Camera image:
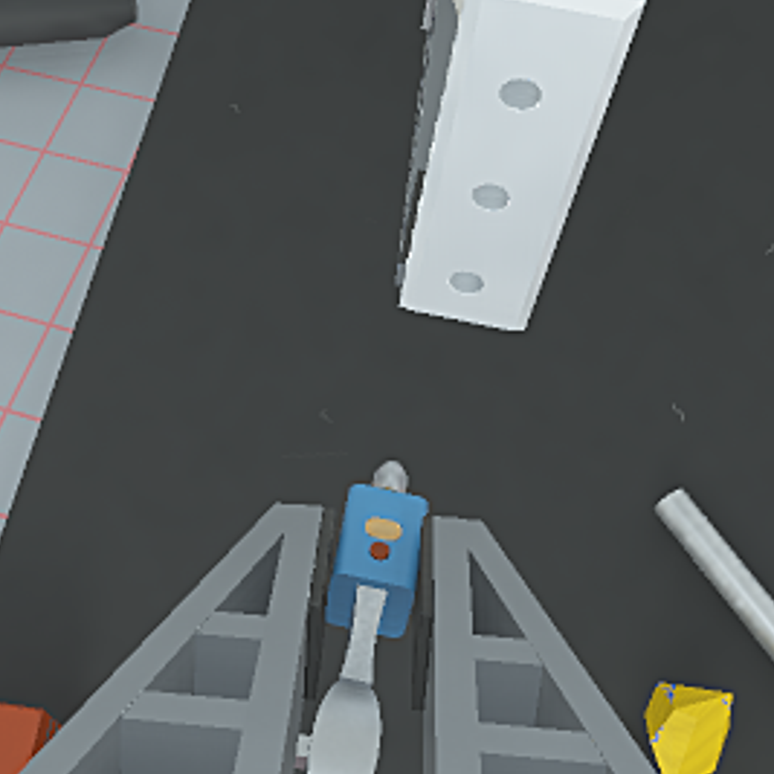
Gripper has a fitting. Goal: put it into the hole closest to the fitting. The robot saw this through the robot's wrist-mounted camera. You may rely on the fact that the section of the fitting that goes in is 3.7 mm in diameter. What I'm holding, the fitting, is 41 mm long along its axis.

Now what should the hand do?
Tilt the fitting's tail end 12 degrees farther from the camera, pivoting on its tip. Move the fitting 4.8 mm right. Then push it straight in.

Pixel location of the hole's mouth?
(466, 283)

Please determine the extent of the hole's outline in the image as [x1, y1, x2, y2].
[449, 272, 483, 294]

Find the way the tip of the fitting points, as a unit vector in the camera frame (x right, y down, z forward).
[0.18, -0.65, 0.74]

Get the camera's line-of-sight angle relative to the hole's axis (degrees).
52

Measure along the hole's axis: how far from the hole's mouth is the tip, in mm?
26.9 mm

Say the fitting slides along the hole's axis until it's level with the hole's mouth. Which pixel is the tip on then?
(427, 276)

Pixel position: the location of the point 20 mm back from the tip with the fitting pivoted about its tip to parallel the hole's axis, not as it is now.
(361, 640)

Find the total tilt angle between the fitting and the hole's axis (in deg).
12
